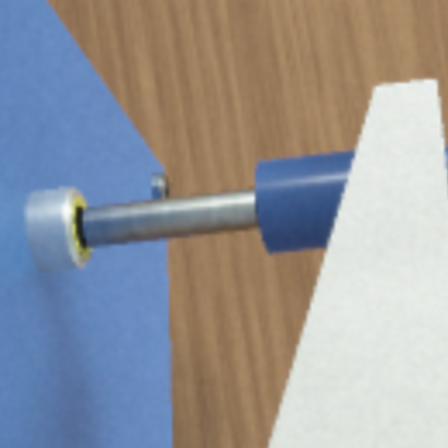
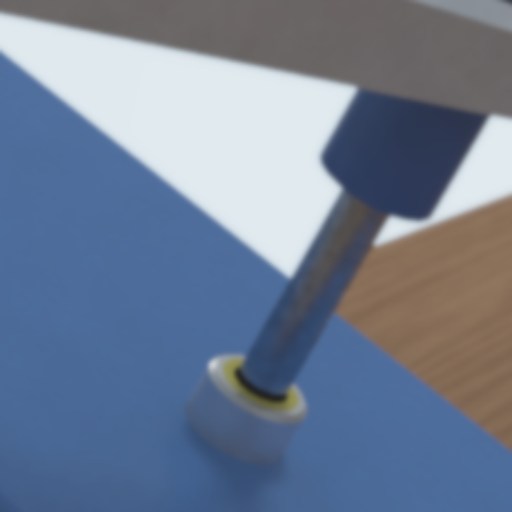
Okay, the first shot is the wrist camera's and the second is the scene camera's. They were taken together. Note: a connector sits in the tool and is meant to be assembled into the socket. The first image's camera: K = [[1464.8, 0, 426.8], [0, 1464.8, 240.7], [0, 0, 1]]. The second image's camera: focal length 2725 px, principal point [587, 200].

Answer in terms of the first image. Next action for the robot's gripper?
It's lined up and straight, so slide it straight in.
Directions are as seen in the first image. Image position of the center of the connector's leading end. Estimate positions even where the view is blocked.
[83, 228]
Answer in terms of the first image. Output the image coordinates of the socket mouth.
[81, 227]
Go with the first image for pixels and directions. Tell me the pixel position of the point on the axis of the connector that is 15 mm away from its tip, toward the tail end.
[234, 211]
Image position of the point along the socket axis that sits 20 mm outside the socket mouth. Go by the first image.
[283, 204]
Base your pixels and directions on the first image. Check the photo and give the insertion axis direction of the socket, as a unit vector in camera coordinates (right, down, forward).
[-0.99, 0.11, 0.06]
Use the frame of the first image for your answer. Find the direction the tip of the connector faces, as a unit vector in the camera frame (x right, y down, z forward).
[-0.99, 0.11, 0.06]
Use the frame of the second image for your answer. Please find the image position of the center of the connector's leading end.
[261, 383]
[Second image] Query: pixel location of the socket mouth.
[260, 384]
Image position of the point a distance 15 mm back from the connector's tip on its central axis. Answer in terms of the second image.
[356, 218]
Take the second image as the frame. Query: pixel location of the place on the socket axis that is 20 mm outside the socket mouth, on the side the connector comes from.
[388, 162]
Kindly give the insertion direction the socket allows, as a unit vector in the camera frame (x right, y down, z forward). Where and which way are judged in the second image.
[-0.49, 0.81, 0.32]
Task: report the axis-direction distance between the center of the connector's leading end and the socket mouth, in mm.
0.2
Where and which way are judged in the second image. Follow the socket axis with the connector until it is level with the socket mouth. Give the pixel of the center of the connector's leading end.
[260, 385]
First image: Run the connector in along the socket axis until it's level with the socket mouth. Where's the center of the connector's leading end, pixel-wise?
[81, 228]
